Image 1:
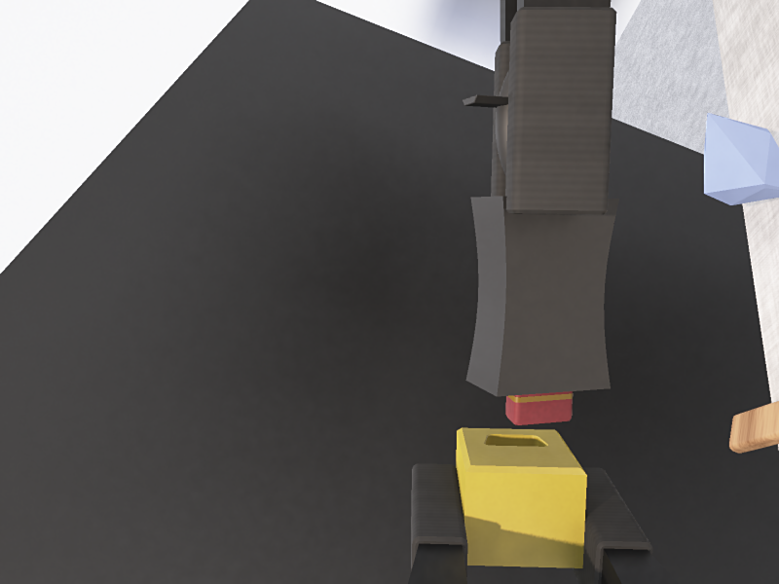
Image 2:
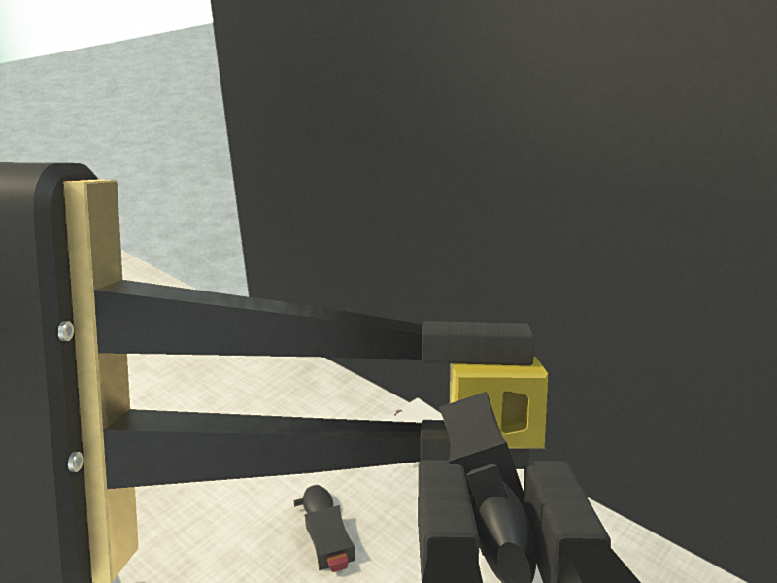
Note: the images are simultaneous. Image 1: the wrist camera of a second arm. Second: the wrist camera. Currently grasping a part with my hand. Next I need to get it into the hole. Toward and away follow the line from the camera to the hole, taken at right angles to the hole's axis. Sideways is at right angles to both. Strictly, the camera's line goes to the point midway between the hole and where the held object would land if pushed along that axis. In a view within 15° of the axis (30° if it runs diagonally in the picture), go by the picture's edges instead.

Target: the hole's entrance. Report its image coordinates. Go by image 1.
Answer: [514, 440]

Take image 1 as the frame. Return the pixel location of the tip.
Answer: [535, 418]

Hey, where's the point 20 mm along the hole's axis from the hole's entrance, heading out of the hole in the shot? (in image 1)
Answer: [518, 327]

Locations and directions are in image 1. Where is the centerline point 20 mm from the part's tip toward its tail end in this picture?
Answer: [540, 293]

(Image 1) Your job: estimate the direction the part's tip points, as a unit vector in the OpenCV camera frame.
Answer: [-0.01, 0.99, 0.11]

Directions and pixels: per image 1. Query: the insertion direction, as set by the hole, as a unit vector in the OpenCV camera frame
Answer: [-0.01, 0.99, 0.11]

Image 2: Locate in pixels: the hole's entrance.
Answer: [515, 413]

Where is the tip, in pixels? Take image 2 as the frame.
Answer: [474, 430]

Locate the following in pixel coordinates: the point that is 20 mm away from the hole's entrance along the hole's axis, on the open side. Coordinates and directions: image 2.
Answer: [530, 445]

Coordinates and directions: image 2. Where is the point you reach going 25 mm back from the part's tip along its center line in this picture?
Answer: [487, 476]

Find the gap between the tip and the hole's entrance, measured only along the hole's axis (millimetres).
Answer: 6.9

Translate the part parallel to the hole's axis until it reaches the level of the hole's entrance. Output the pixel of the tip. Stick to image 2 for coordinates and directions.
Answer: [470, 419]

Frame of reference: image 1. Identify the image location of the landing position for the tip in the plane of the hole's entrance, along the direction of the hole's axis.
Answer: [534, 460]

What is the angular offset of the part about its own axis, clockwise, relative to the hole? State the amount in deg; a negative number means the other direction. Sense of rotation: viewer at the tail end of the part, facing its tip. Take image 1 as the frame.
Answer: -20

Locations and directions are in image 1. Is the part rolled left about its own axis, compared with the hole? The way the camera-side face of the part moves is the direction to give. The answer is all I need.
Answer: No

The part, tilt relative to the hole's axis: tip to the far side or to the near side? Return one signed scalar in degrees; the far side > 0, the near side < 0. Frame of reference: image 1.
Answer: 0

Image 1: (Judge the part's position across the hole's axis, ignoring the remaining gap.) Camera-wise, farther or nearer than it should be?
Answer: Nearer

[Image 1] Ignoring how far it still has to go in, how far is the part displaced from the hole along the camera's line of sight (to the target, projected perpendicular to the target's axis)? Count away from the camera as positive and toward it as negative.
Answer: -10.0 mm
